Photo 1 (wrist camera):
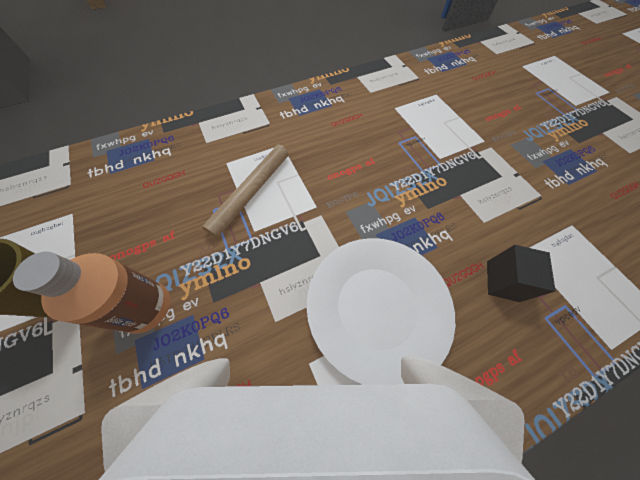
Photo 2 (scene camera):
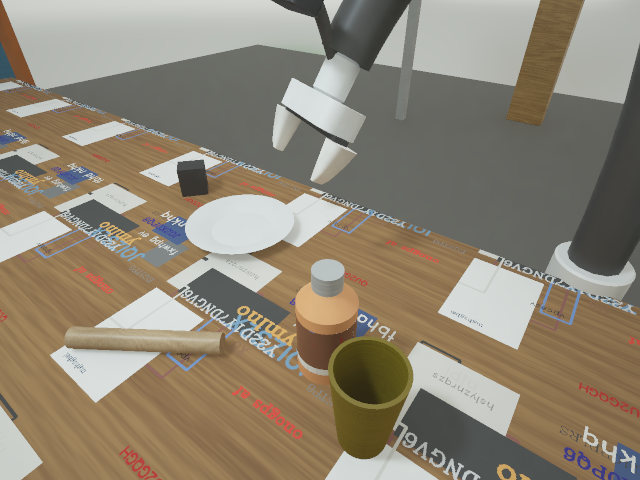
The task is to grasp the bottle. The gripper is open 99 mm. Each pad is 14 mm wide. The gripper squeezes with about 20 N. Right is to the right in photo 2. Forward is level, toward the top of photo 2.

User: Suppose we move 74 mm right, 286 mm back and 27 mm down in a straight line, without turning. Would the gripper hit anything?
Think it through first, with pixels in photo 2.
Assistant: Path of the gripper's tip: [295, 164] to [383, 382]
Height above the table: 122 mm to 95 mm
After 233 mm, a finger hits the bottle at [320, 274].
Answer: Yes.
